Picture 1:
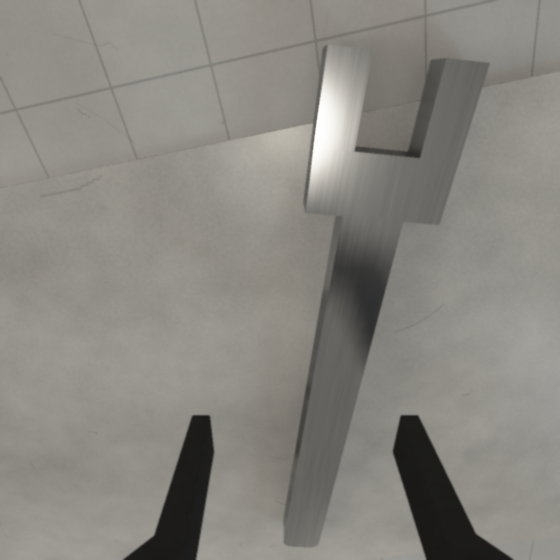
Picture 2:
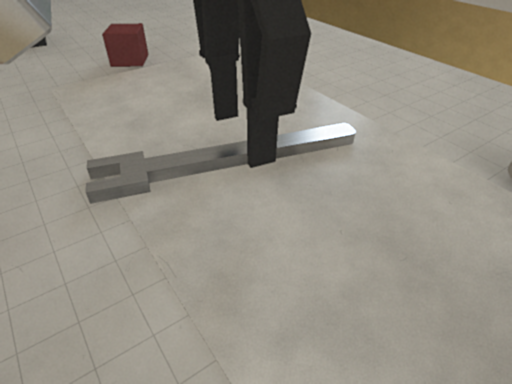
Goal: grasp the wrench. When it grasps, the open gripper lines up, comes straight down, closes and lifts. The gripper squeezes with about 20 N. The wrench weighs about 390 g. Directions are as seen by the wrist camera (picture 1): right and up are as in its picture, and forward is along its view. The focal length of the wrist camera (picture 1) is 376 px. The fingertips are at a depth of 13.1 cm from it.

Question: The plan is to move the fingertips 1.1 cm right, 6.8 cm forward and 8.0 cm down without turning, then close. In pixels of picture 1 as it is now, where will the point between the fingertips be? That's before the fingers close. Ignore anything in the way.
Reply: [317, 532]

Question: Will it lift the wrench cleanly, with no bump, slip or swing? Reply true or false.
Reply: false

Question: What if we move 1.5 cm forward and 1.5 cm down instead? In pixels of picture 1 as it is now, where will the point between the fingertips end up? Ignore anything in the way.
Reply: [301, 455]

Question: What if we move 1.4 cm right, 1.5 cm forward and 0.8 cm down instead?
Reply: [338, 439]

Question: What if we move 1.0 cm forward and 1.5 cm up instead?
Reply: [302, 382]
